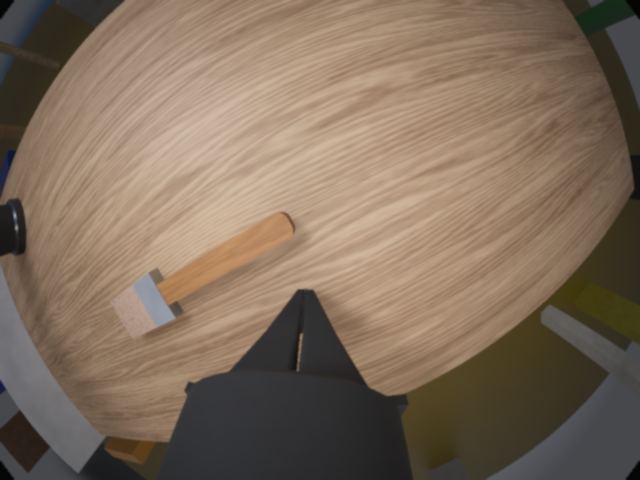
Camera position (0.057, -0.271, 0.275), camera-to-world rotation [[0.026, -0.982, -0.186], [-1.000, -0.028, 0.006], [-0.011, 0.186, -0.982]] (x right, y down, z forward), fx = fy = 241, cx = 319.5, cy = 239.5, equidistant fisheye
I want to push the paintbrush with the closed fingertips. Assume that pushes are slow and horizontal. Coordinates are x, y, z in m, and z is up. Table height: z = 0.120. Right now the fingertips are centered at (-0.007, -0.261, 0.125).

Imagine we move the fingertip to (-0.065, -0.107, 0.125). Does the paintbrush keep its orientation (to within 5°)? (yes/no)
yes
